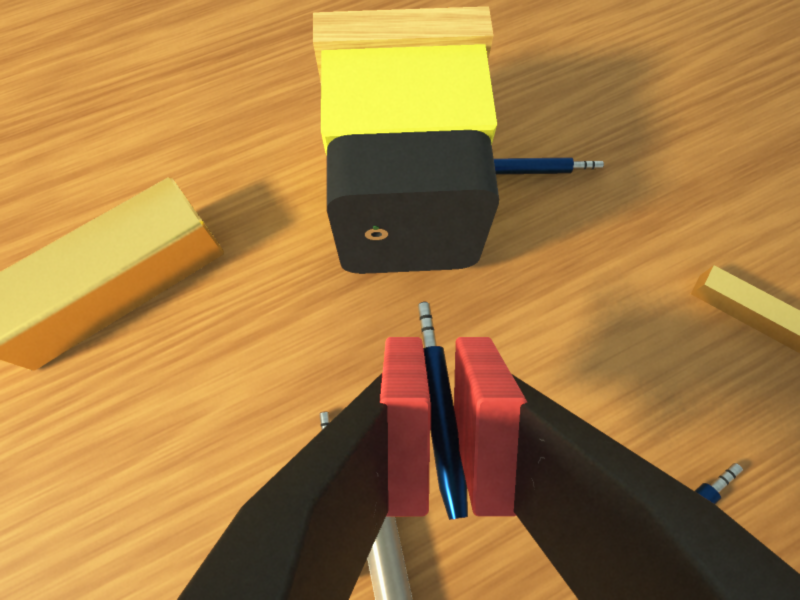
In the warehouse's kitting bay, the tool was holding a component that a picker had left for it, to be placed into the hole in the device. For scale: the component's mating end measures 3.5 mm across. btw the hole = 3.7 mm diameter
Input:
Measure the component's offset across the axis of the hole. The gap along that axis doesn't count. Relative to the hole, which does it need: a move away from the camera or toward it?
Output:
away
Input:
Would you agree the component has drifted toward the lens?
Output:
Yes
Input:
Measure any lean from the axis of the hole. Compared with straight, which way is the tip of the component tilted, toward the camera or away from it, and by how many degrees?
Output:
Away from the camera, 4.6°
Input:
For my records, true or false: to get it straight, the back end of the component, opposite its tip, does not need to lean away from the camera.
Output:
False
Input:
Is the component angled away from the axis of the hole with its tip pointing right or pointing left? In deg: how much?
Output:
Left, 4.4°
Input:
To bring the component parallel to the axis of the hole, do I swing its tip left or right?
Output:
Right
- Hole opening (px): [376, 234]
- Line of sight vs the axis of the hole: 61.2°
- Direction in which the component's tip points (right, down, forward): [-0.13, -0.90, 0.42]
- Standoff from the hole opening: 32.0 mm
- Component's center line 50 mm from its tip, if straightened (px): [437, 495]
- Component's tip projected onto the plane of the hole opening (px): [416, 204]
